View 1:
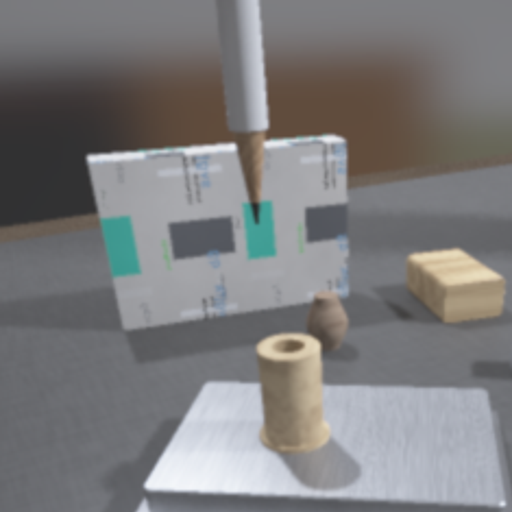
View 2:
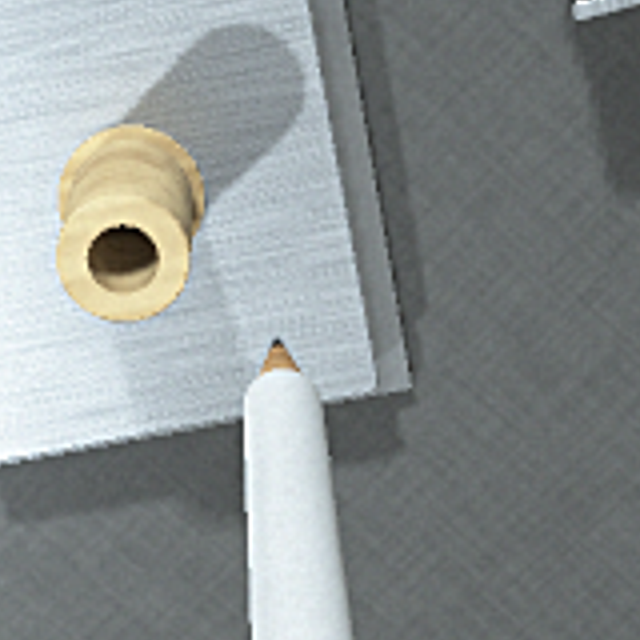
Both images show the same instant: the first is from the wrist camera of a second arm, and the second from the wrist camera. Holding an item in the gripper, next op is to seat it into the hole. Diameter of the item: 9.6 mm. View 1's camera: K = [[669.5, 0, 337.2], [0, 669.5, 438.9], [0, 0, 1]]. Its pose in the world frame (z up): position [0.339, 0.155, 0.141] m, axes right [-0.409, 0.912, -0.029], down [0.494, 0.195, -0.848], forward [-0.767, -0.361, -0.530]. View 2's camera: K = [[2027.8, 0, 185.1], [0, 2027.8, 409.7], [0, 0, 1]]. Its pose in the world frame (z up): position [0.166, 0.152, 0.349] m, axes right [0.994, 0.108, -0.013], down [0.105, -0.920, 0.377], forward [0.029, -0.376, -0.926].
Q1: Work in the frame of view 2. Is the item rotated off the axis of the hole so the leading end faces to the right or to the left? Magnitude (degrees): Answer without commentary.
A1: 0.0°

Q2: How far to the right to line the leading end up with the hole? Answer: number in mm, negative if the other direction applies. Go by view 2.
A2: -22.2

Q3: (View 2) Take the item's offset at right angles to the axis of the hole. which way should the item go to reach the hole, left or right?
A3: left

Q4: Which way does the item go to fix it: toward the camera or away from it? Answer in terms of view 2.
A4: Away from the camera, 3.8 mm.

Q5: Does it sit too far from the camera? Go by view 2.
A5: No.
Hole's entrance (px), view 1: (288, 346)
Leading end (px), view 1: (257, 224)
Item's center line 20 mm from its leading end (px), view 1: (249, 142)
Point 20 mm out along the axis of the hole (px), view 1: (283, 286)
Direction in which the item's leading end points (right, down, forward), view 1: [0.03, 0.85, 0.53]
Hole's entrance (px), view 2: (123, 259)
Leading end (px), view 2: (277, 341)
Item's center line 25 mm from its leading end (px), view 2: (283, 412)
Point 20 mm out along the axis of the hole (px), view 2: (117, 302)
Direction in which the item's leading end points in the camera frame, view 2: [0.01, -0.38, 0.93]
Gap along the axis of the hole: 44.7 mm
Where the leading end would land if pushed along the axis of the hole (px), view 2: (268, 239)
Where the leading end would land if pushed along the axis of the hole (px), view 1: (270, 377)

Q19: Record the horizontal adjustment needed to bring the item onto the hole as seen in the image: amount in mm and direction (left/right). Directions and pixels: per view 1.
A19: 6.1 mm right

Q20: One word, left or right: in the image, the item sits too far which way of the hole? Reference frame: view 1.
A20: left
